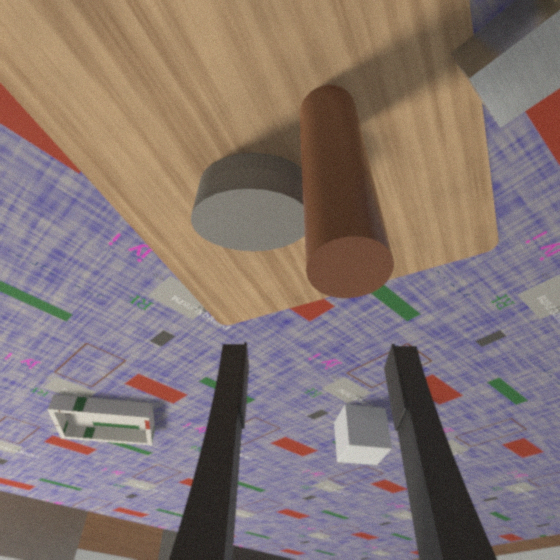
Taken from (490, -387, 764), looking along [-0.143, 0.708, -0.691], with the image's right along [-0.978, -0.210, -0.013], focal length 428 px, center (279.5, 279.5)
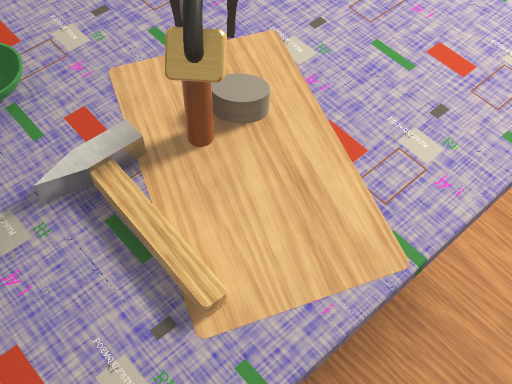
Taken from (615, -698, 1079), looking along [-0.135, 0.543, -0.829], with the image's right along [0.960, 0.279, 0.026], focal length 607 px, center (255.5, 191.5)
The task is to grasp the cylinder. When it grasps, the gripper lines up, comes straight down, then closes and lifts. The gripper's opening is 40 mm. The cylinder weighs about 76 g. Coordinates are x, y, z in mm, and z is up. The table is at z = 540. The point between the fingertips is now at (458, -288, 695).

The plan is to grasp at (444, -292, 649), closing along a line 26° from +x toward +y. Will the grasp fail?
No
